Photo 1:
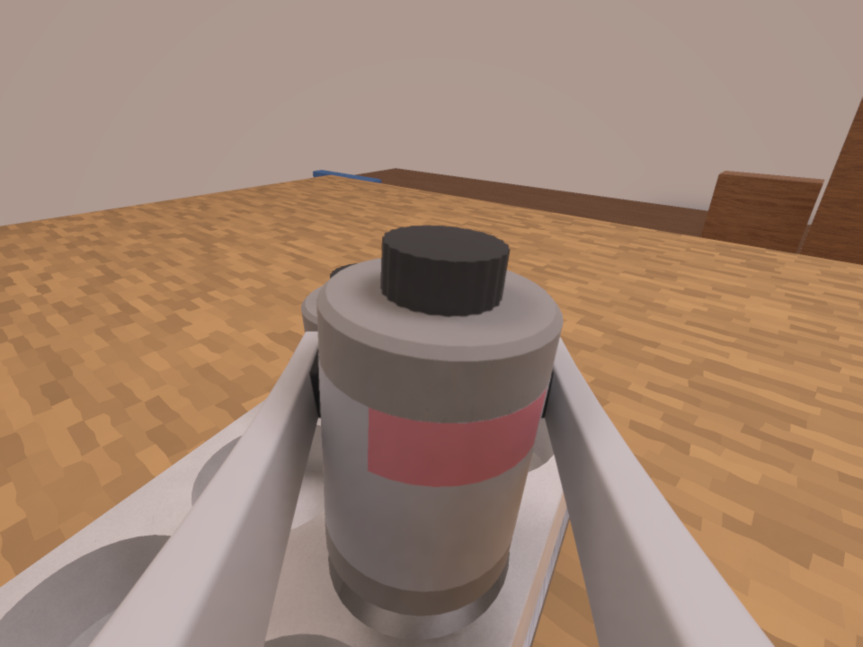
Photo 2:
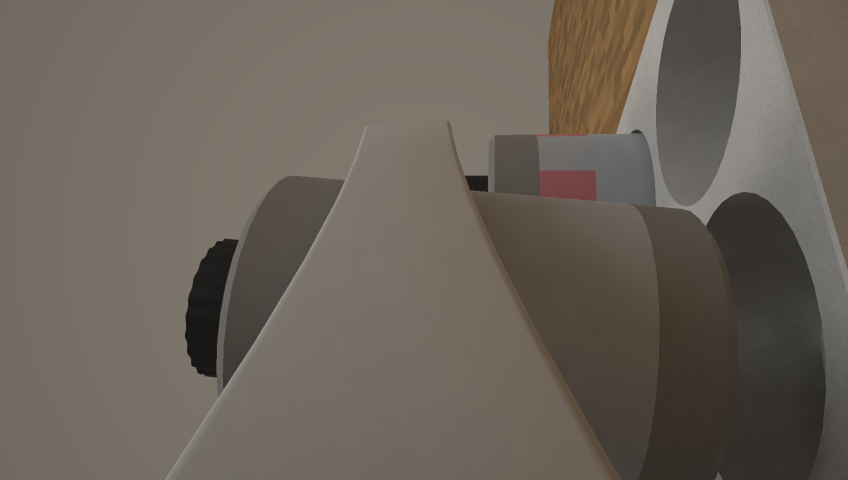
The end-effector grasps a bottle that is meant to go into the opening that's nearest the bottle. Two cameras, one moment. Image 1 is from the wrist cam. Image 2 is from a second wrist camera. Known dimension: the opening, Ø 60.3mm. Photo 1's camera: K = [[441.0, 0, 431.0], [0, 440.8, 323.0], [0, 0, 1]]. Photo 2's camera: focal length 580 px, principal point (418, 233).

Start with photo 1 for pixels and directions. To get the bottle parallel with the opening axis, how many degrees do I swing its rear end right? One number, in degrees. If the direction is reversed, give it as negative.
-5
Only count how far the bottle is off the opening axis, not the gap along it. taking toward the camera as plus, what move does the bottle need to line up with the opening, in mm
-3.7 mm
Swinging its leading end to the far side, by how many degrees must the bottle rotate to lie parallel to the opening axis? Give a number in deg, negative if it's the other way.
1
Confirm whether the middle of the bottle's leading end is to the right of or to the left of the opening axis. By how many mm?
0.1 mm left
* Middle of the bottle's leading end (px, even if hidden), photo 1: (418, 526)
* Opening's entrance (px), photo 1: (419, 541)
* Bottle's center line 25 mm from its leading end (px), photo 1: (424, 466)
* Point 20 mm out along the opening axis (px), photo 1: (418, 500)
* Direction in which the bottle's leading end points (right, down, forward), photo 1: [-0.08, 0.89, 0.44]
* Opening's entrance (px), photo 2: (738, 345)
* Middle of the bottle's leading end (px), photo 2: (675, 356)
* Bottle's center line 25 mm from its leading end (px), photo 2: (545, 342)
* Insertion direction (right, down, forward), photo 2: [0.99, 0.01, -0.13]
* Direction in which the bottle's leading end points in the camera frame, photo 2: [0.99, 0.09, -0.10]
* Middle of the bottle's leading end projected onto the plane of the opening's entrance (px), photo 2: (745, 359)
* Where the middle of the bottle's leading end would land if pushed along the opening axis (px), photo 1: (419, 552)
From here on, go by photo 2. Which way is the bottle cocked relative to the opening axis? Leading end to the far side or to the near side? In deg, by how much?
2° to the far side
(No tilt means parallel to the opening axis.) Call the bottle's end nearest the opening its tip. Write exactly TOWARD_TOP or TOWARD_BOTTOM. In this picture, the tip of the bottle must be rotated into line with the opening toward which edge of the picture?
TOWARD_TOP
